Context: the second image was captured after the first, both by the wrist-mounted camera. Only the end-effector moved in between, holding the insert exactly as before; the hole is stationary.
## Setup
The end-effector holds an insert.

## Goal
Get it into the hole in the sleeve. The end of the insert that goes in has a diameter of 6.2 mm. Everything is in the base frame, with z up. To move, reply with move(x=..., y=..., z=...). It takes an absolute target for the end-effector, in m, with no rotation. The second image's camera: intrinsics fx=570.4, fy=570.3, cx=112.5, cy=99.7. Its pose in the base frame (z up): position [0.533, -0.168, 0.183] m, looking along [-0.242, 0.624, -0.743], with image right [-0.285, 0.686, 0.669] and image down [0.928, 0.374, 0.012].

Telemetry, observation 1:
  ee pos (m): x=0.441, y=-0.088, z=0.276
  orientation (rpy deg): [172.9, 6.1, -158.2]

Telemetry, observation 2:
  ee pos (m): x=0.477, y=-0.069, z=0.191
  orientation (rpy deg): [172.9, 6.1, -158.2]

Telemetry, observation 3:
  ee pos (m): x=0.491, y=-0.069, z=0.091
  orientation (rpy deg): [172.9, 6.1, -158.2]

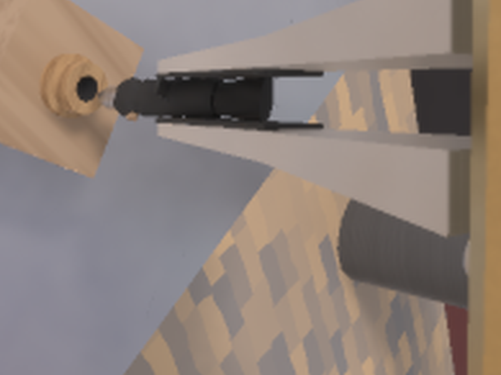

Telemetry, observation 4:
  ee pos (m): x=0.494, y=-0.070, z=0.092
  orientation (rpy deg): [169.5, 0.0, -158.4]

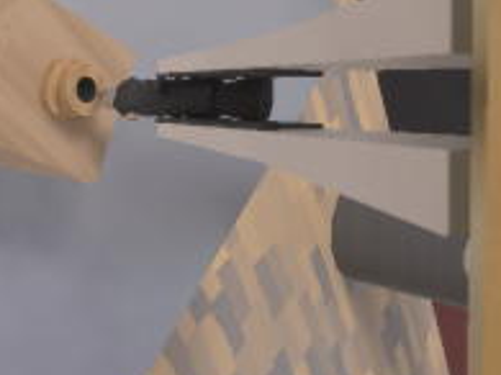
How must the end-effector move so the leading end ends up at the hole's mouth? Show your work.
Now at x=0.494, y=-0.070, z=0.092
Move by x=-0.001, y=-0.003, z=-0.003
x: 0.494 - 0.001 = 0.493
y: -0.070 - 0.003 = -0.073
z: 0.092 - 0.003 = 0.089
=> move(x=0.493, y=-0.073, z=0.089)
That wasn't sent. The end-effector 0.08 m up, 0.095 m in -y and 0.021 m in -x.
move(x=0.473, y=-0.165, z=0.172)
